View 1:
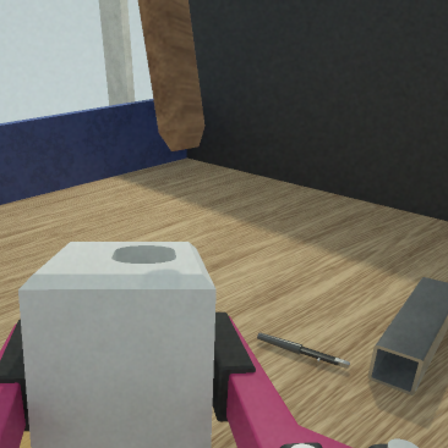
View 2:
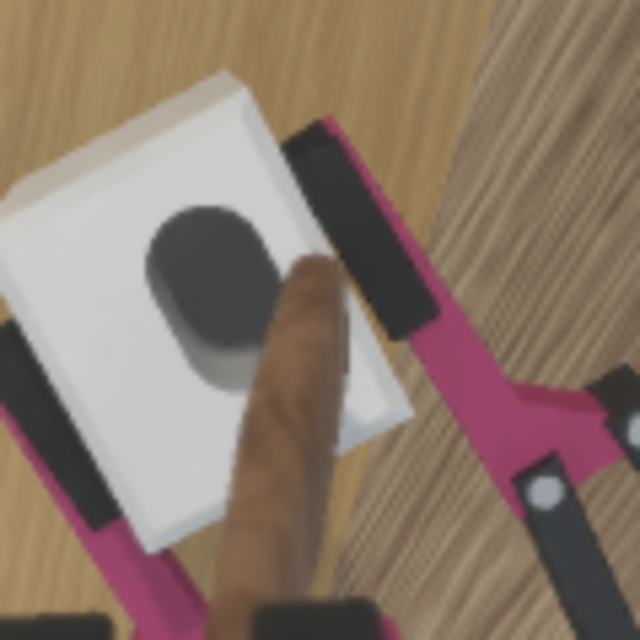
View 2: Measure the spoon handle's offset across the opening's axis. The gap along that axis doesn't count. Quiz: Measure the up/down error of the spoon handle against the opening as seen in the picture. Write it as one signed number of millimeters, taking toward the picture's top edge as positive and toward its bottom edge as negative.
+1.6 mm

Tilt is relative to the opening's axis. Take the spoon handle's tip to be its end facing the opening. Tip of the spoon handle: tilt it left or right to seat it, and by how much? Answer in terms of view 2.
Left by 8°

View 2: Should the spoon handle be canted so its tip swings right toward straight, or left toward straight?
Left

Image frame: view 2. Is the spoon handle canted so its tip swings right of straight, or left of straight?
Right

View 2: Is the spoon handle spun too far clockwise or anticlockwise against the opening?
clockwise

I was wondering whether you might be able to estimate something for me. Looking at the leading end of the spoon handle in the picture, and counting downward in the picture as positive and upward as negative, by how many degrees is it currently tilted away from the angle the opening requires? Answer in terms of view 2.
-6°

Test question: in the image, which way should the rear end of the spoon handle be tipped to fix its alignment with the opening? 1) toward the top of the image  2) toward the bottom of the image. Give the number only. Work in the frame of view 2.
1

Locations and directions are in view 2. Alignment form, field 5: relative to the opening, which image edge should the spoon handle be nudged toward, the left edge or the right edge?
Left edge
